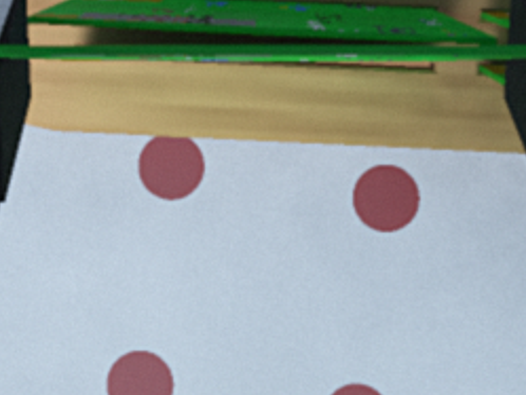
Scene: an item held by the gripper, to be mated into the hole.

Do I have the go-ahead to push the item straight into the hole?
No. Tilt the item's back end 6° down in the image, pivoting on its tip. Turn it 3° clockwise, as seen from its back end. Then push it straight in.
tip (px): [254, 58]
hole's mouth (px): [255, 58]
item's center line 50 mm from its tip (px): [267, 55]
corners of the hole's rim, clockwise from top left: [83, 46], [427, 62], [427, 70], [83, 54]
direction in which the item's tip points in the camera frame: [0.00, 0.16, 0.99]
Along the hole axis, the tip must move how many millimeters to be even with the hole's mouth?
Unclear from nearly end-on: about 0 to 16 mm. A look from the side would settle it.
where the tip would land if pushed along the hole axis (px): [254, 58]
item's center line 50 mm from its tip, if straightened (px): [257, 100]
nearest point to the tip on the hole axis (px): [255, 58]
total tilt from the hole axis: 6°
